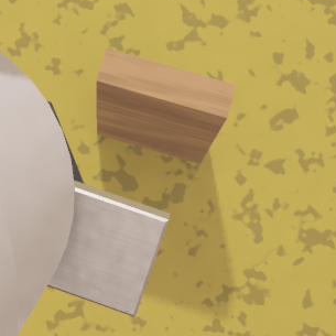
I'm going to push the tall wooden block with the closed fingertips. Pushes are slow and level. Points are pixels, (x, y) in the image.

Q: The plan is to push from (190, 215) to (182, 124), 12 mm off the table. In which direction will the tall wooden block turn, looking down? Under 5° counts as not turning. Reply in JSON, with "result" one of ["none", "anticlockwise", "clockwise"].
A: {"result": "anticlockwise"}

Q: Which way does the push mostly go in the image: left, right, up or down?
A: up
